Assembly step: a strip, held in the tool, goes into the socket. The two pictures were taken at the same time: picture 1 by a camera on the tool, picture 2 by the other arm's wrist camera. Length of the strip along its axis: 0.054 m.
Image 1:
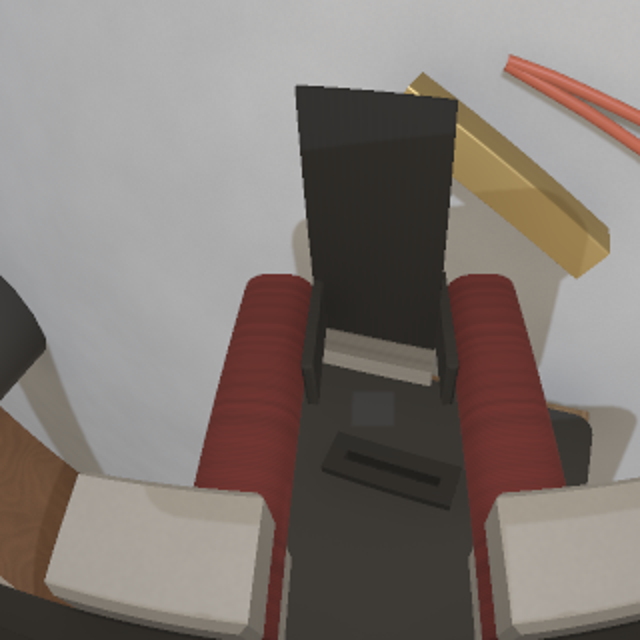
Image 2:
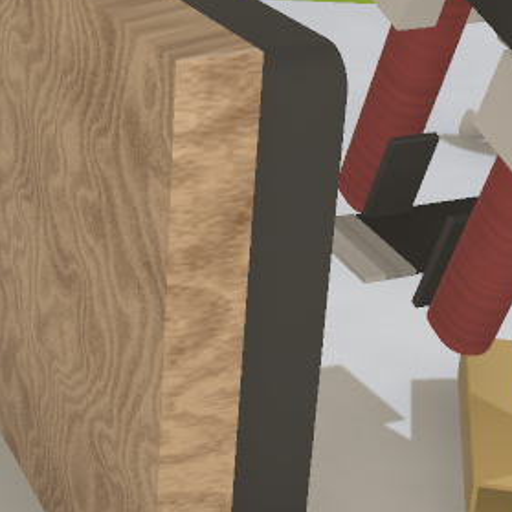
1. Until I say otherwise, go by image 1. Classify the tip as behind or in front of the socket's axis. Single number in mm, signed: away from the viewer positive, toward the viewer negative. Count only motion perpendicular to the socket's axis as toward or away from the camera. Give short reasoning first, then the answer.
Image 1: tip at x=375, y=372, socket at x=391, y=468
Image 2: tip at x=333, y=251, socket at x=192, y=269
Let g be the gap along the axis, d the offset away from image 1's camera, and s the offset to the right in image 1
s ≈ -3.5 mm
In image 1 it looks 18.1 mm out along the axis: 0.47 g + 0.88 d + 0.03 s = 18.1
In image 2 it looks 24.9 mm out along the axis: 0.92 g - 0.29 d + 0.26 s = 24.9
Solving: g = 29.6 mm, d = 4.9 mm
Final answer: 4.9

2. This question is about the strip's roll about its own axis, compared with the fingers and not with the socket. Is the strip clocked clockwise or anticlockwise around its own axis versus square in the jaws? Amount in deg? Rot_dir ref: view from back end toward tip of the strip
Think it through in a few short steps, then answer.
Across its tip, its midline runs from x=323, y=360 to x=430, y=383
Square in the fingers, that would run from x=320, y=371 to x=431, y=371
So it's rolled about 16° clockwise
Final answer: clockwise, 16°

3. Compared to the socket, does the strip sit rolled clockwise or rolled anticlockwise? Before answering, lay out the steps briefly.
Across its tip, its midline runs from x=323, y=360 to x=430, y=383
Matched to the socket, that would run from x=324, y=357 to x=429, y=386
So it's rolled about 4° anticlockwise
Final answer: anticlockwise

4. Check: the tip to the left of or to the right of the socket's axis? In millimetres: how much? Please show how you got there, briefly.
Tip at x=375, y=372, socket at x=391, y=468
Gap along the axis ≈ 29.5 mm
Pushed straight in, it lands at x=376, y=449
Its miss has a component of 15.2 px to the left
Scale that way ≈ 4.33 px/mm
Offset = 15.2 / 4.33 = 3.5 mm
Final answer: left, 3.5 mm

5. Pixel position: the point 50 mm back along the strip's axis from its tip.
x=373, y=122

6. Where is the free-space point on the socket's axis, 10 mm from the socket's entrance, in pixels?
x=392, y=446

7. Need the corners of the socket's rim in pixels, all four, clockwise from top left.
x=347, y=449, x=440, y=477, x=437, y=486, x=344, y=457

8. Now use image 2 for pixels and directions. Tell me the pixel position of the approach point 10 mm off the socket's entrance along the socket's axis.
x=247, y=260

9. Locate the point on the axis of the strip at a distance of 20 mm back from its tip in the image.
x=432, y=235

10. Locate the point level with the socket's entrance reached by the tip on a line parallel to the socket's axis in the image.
x=179, y=275
